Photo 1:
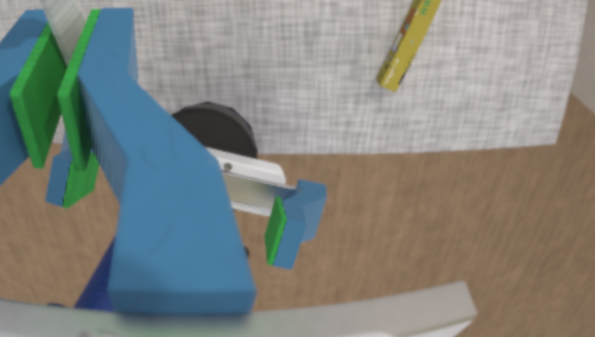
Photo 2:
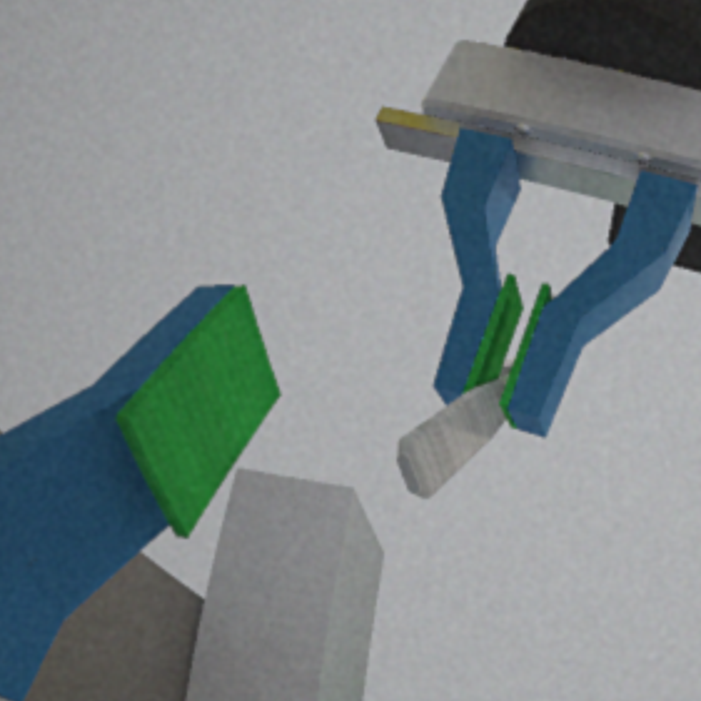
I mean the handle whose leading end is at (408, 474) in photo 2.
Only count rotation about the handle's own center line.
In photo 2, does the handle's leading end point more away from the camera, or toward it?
Toward
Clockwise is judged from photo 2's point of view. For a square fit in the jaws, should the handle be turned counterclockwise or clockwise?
Clockwise
